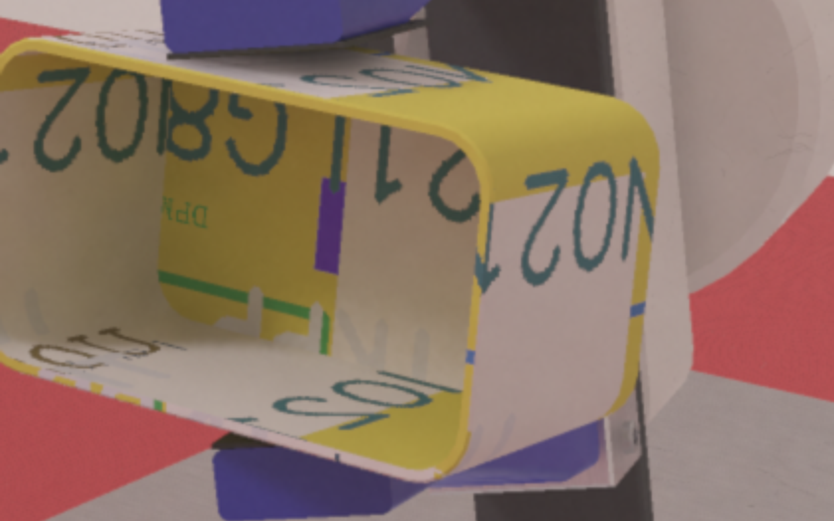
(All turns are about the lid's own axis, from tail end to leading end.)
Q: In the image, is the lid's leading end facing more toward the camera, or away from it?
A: Toward
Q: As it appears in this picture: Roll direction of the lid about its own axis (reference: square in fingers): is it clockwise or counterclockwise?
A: Clockwise
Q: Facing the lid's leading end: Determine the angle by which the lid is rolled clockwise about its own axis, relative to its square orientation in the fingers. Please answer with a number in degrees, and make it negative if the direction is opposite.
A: +11.2
